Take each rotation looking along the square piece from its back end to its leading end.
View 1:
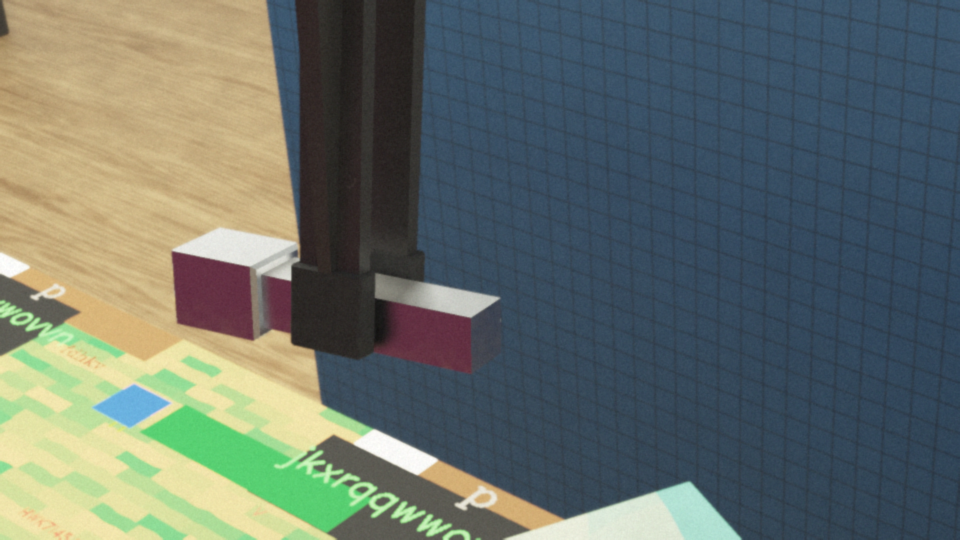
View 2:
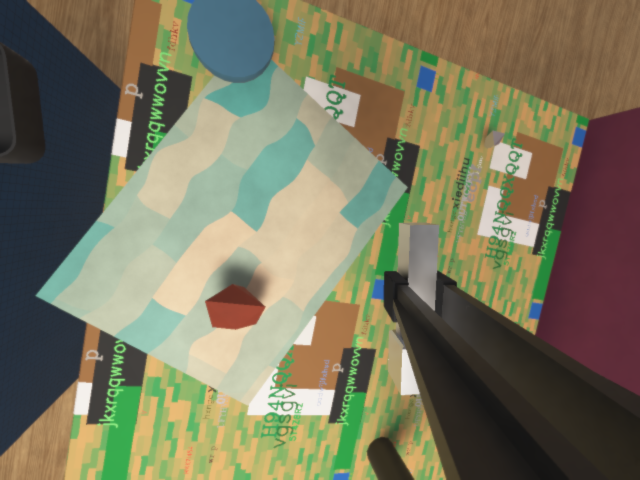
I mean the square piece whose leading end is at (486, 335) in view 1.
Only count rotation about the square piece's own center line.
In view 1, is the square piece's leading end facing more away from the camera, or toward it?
Toward

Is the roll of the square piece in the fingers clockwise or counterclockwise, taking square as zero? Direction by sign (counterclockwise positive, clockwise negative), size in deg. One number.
-5.1
